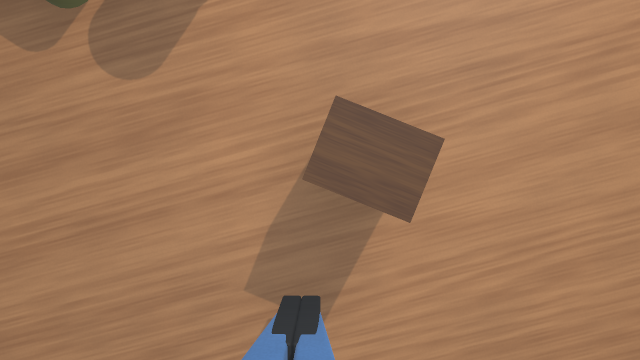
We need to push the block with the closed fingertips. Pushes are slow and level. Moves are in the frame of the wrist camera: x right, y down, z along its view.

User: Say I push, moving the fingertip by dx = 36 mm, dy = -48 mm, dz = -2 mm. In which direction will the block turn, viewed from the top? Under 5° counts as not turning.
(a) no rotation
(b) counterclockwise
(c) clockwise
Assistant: b
